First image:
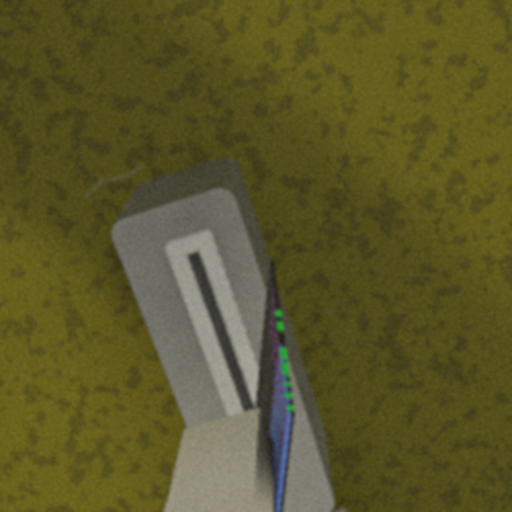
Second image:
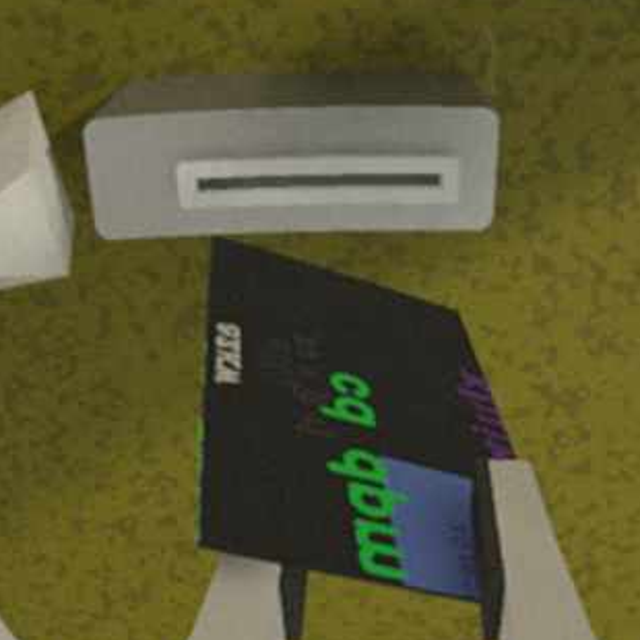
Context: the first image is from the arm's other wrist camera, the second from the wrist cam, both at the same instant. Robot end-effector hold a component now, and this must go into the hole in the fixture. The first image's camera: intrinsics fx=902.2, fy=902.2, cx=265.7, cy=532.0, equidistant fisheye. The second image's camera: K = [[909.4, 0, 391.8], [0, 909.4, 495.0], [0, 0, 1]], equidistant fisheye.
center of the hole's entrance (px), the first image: (229, 357)
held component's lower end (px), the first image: (259, 384)
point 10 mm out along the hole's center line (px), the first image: (228, 374)
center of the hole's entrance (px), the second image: (317, 181)
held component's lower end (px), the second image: (339, 274)
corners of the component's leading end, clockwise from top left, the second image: (219, 235), (452, 308), (450, 311), (217, 239)
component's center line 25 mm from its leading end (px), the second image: (352, 337)
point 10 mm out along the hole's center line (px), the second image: (316, 196)
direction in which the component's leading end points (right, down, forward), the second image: [-0.14, -0.66, 0.74]
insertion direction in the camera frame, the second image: [-0.05, -0.63, 0.78]
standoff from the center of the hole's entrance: 31.2 mm
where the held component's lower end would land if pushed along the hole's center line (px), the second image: (339, 217)
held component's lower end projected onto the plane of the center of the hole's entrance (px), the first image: (259, 329)
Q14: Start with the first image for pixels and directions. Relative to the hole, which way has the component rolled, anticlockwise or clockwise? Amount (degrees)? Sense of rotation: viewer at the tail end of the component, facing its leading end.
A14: 23° clockwise
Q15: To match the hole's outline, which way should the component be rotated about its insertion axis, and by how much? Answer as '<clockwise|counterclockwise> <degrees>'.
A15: counterclockwise 23
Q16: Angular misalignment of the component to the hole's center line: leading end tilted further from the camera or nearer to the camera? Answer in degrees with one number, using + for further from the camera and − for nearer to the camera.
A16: 6
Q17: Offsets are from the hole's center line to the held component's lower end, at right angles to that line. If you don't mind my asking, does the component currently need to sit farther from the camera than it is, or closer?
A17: farther
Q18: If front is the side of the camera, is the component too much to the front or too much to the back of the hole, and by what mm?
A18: Too much to the front, 7.6 mm.
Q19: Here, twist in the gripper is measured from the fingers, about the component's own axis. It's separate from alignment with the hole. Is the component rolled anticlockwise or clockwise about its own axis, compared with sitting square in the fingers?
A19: clockwise
